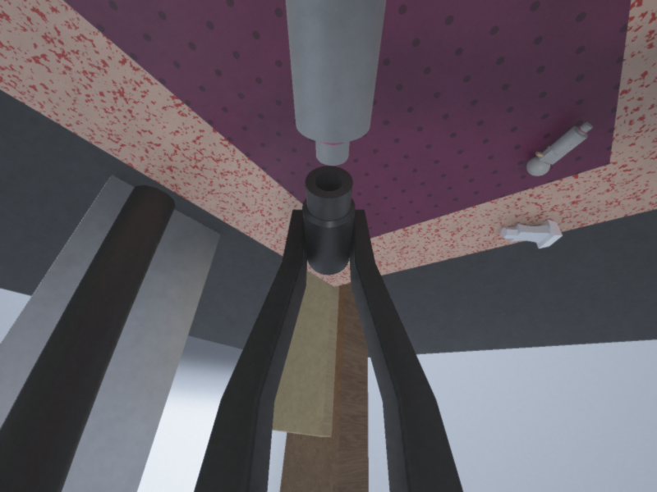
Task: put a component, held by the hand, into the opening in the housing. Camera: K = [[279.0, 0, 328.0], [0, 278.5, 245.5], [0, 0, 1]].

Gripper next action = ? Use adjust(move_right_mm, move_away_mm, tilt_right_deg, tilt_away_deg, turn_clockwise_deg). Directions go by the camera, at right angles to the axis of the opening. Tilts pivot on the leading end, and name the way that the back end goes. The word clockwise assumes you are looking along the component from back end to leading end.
adjust(-0.7, 4.7, 0, -4, 0)

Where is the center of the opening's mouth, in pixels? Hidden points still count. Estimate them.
(329, 181)

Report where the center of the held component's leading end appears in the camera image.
(332, 156)

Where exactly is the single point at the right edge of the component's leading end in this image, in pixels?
(348, 156)

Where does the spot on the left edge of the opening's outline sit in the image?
(314, 181)

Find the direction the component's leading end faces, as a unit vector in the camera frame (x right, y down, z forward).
[-0.01, 0.64, 0.77]

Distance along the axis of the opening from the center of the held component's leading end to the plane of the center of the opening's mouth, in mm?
11.6 mm

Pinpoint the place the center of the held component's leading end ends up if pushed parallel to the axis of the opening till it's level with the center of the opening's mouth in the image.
(331, 193)
